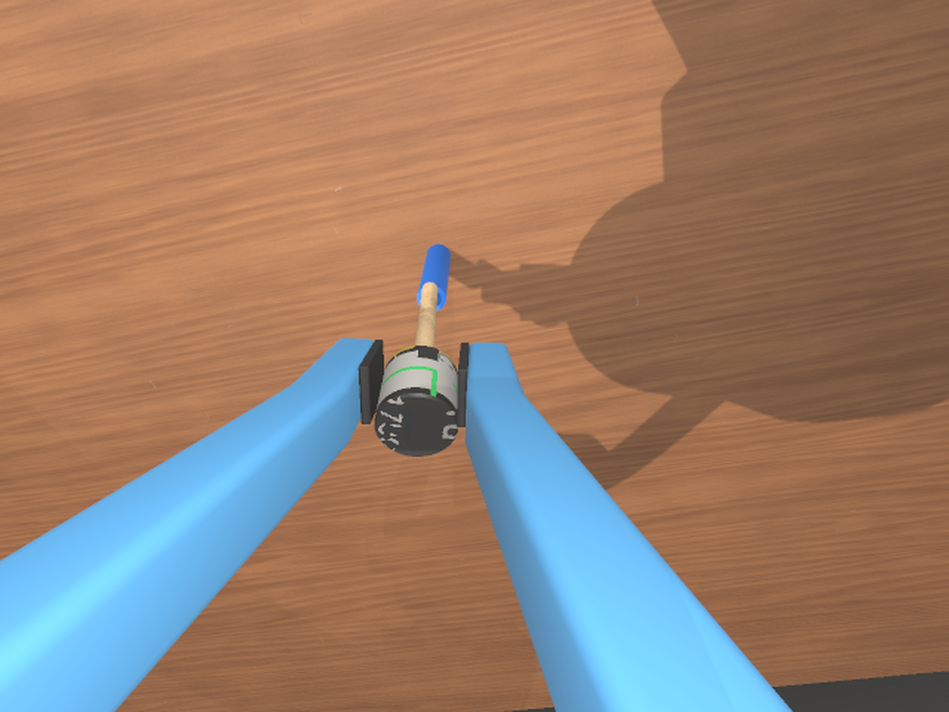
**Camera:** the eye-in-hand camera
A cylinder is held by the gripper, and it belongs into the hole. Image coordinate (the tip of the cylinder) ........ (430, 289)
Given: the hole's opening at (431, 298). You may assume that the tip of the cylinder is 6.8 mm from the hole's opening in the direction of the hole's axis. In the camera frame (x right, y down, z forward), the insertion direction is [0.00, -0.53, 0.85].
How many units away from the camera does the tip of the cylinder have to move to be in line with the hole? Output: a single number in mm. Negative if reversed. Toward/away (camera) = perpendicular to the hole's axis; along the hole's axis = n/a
6.3
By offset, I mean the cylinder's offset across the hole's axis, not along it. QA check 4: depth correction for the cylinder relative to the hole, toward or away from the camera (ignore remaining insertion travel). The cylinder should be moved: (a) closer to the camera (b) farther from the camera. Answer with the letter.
b
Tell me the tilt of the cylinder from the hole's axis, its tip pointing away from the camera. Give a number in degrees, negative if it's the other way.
-0.9
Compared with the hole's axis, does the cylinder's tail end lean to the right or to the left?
Right
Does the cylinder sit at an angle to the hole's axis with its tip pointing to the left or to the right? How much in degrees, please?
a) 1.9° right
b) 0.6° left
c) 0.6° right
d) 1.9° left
d
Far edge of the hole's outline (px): (430, 307)
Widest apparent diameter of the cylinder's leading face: 16 px
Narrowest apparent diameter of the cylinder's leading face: 14 px
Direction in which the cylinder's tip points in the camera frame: [-0.03, -0.55, 0.83]
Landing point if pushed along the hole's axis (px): (431, 280)
